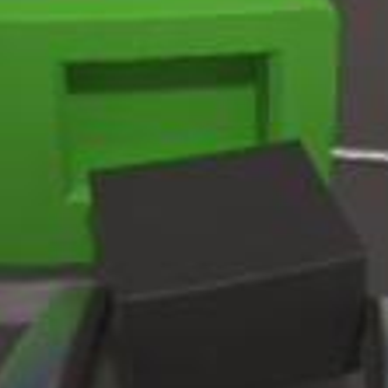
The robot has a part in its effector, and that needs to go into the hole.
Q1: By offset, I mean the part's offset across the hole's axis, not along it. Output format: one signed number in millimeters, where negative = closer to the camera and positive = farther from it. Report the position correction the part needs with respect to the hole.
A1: -4.5
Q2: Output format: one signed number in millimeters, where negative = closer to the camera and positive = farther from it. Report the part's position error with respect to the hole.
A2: 4.5
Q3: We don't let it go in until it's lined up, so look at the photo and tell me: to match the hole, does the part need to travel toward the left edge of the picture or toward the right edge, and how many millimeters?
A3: Toward the left edge, 1.4 mm
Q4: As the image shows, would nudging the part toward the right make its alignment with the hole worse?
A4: Yes
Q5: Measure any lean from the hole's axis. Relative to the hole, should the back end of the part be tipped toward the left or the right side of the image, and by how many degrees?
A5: Toward the left side, 5.8 degrees
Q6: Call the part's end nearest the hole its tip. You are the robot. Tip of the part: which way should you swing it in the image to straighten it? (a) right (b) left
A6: a
